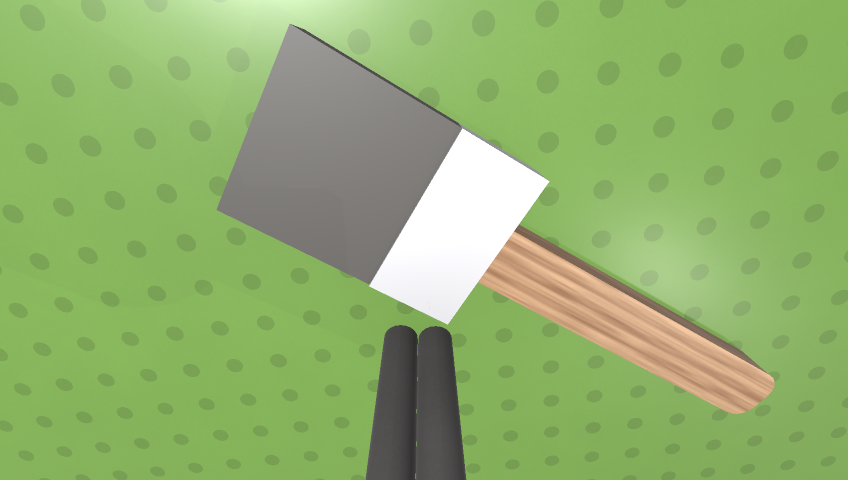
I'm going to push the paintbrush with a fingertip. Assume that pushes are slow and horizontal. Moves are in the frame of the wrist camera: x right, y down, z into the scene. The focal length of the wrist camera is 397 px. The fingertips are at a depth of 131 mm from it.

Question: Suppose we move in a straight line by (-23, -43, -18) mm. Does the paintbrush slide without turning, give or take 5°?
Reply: No.
